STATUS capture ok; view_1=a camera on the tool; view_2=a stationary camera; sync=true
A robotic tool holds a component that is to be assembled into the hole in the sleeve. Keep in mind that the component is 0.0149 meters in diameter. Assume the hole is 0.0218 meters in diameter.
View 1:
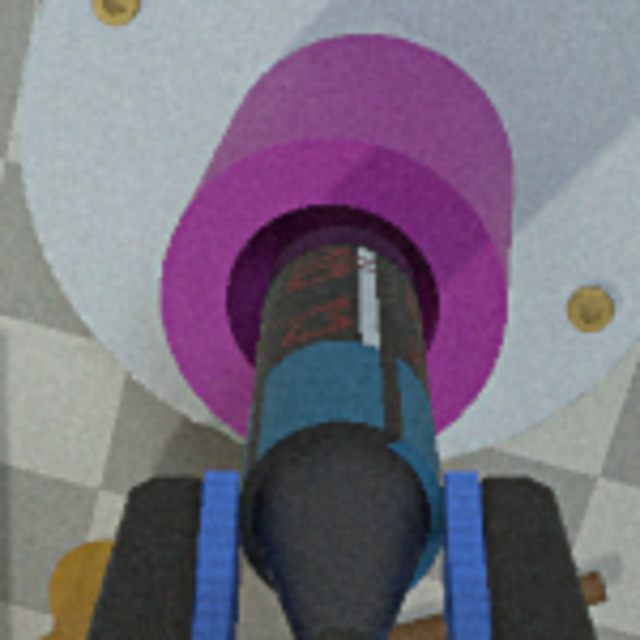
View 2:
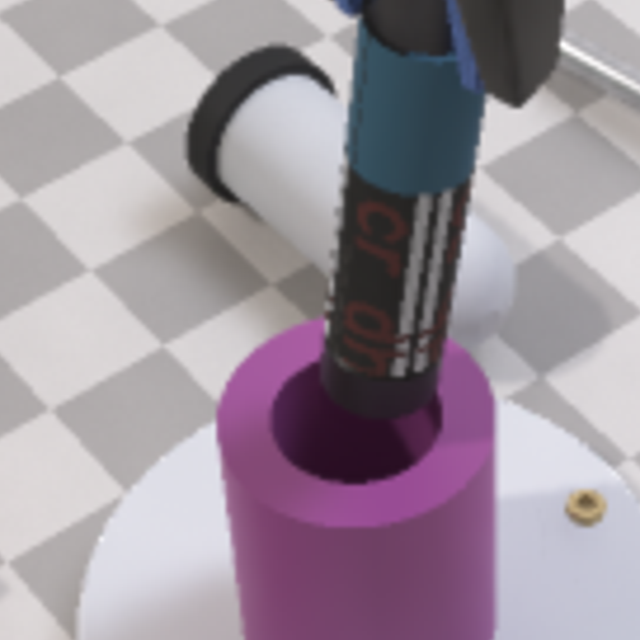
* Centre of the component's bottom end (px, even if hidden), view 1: (341,297)
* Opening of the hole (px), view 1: (332,305)
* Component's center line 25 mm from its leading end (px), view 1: (341,376)
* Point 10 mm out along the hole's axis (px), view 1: (322,343)
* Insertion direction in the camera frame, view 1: [0.09, -0.36, 0.93]
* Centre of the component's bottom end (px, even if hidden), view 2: (378,379)
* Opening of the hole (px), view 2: (356,416)
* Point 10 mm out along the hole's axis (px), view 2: (352,363)
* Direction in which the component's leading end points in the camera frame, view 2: [-0.10, 0.61, 0.79]
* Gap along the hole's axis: 0.0054 m
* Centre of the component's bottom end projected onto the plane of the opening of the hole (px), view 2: (380,407)
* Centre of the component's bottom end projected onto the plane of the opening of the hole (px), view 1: (346,278)
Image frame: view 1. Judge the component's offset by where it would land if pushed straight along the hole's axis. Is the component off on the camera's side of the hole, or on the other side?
the camera's side
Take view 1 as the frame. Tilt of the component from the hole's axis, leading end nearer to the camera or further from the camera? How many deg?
6° further
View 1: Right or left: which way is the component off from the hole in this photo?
It's off to the right.
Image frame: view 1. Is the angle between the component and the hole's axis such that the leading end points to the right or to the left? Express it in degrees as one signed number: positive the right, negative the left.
-4
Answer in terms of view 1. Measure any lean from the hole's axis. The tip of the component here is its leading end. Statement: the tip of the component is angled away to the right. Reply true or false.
false
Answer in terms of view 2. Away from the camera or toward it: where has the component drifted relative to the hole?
Away from it
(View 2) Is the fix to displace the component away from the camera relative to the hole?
No
